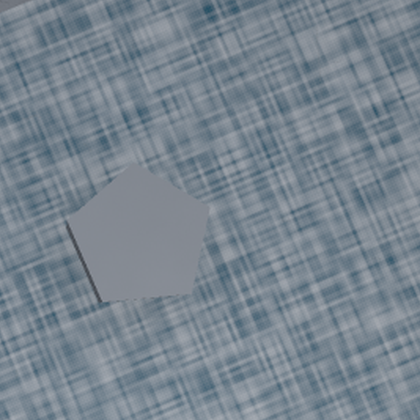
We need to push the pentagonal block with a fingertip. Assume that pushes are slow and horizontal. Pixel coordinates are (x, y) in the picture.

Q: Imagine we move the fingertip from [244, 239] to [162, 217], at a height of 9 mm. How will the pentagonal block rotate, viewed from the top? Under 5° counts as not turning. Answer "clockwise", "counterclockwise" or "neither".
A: counterclockwise
